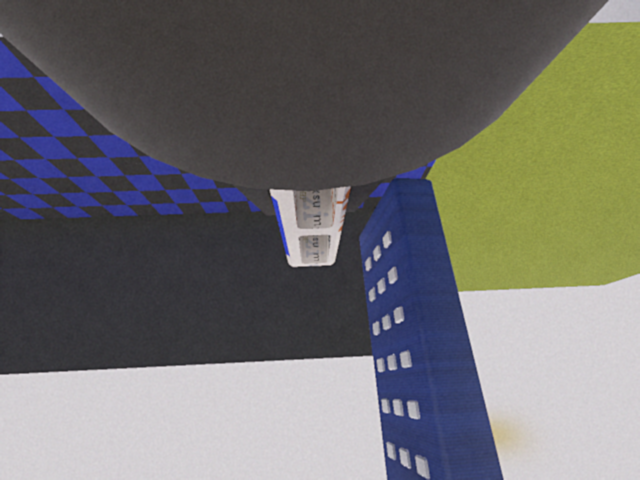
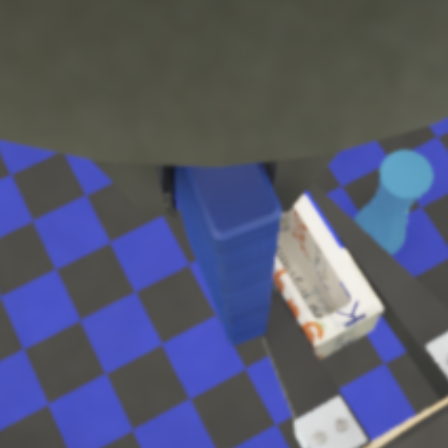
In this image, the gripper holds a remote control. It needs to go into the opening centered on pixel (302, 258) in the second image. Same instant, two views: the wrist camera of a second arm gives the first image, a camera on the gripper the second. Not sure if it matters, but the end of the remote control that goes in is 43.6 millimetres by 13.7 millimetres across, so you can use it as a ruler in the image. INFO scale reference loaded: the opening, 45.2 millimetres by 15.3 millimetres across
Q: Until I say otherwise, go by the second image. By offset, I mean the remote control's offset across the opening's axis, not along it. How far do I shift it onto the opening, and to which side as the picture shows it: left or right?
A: 27.1 mm to the right
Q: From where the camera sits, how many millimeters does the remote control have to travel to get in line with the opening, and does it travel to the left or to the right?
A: 27.1 mm, to the right
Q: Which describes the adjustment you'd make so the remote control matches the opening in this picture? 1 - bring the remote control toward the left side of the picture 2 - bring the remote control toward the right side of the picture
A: 2
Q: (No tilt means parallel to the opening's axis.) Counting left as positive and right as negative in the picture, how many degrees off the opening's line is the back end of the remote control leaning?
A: -2°
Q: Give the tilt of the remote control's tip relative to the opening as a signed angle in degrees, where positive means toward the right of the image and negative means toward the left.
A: -2°
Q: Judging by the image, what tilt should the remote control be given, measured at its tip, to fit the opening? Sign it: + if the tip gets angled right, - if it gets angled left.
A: 2°
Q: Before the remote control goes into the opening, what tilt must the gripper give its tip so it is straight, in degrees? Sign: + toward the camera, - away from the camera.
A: +4°
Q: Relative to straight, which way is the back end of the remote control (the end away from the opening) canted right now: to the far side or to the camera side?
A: Camera side
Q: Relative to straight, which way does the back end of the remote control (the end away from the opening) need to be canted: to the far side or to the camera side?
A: Far side
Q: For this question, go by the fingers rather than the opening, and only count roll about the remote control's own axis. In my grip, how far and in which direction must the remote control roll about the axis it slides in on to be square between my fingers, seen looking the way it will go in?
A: 19° clockwise
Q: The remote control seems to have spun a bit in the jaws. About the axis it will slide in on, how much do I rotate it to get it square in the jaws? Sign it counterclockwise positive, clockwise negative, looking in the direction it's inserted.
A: -19°
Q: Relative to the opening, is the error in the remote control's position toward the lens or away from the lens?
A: Toward the lens
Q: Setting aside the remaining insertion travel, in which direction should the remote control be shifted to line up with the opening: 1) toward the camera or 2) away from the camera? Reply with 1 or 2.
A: 2
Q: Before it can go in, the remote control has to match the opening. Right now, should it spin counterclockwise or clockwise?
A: counterclockwise
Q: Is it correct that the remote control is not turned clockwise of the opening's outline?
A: No
